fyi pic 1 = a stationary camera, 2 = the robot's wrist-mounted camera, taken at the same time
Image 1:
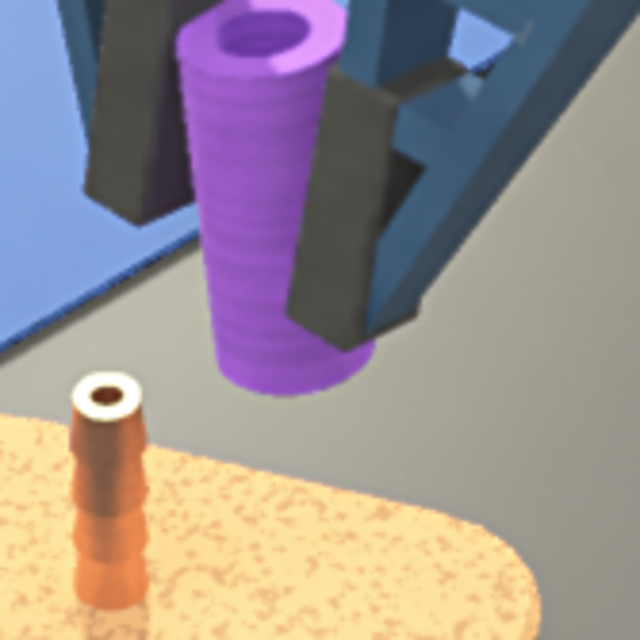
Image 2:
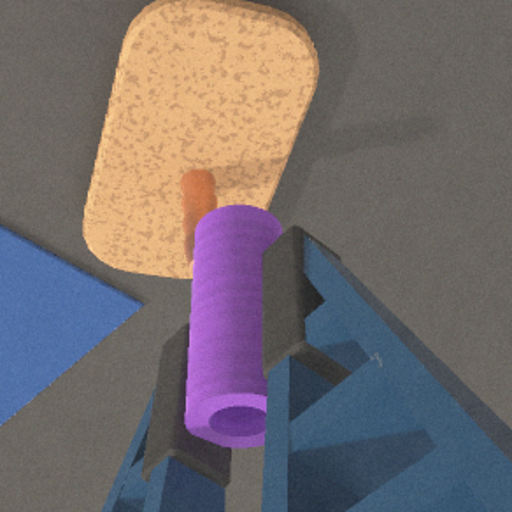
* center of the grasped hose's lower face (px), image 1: (295, 351)
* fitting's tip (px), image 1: (107, 395)
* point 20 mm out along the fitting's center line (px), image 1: (102, 190)
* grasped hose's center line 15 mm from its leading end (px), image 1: (277, 179)
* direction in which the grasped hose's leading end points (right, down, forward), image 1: [0.17, 0.74, 0.65]
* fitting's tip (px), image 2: (205, 266)
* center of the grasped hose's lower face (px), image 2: (239, 233)
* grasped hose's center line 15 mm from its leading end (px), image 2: (239, 328)
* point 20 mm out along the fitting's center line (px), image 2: (214, 373)
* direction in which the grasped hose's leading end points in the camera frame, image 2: [-0.01, -0.65, 0.76]
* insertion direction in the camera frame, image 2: [-0.11, -0.56, 0.82]
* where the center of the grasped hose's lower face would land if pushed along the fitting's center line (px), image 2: (232, 191)
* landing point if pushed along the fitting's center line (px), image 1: (292, 439)
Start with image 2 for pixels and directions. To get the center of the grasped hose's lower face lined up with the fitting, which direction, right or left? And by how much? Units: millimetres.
5.4 mm left
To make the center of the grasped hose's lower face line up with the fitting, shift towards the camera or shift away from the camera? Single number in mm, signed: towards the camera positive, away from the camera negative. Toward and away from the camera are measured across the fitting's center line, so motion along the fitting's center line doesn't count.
-14.3
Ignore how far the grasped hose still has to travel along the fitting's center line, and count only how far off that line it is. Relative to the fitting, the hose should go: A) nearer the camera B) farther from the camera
B
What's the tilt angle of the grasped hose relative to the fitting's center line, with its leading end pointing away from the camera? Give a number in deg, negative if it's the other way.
-6.1
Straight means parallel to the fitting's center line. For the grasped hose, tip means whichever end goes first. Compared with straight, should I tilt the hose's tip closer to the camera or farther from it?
Farther from the camera.
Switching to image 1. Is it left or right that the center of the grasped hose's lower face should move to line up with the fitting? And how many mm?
14.4 mm left
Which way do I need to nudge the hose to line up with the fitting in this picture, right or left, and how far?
Left, 14.4 mm
